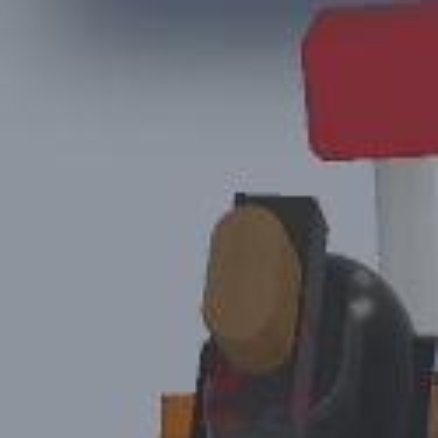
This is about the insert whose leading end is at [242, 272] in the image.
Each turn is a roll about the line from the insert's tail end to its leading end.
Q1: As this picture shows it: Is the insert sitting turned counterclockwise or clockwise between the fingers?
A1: clockwise

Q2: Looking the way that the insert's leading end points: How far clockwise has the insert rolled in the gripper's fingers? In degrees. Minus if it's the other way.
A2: -6

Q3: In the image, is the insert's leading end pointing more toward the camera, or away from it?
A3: toward
